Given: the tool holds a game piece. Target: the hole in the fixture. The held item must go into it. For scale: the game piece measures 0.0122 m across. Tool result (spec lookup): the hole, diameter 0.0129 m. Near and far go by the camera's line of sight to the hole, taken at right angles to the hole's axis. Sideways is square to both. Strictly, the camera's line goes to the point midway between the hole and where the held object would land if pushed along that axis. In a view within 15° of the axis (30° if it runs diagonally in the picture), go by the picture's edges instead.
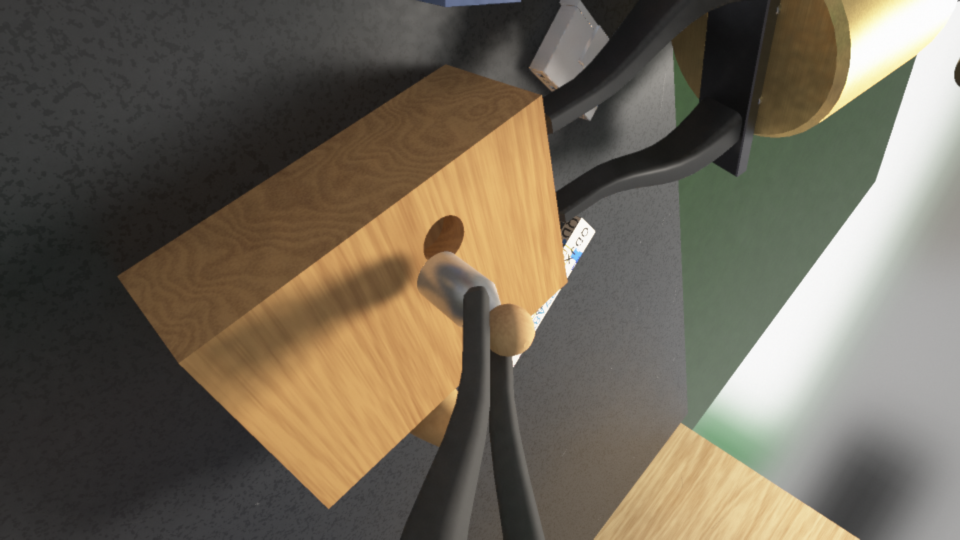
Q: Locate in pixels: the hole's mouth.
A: (444, 240)

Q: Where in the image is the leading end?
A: (437, 273)

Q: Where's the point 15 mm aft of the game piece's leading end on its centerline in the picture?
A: (478, 306)

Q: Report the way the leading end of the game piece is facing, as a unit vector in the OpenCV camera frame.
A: [-0.65, -0.47, 0.60]

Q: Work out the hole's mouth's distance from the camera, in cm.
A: 13.8 cm

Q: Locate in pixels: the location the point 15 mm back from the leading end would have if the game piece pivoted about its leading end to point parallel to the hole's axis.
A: (481, 303)

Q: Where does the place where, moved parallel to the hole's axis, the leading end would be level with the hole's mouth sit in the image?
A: (422, 264)

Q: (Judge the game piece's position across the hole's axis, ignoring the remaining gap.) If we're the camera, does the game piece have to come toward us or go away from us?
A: away from us

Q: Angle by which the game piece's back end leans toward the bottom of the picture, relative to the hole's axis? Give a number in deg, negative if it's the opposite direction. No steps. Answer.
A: 3

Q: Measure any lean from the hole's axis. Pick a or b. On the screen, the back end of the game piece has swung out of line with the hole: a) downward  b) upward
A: a

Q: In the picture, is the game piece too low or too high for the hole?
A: It's too low in the picture.

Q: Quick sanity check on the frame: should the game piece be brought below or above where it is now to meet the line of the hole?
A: Above
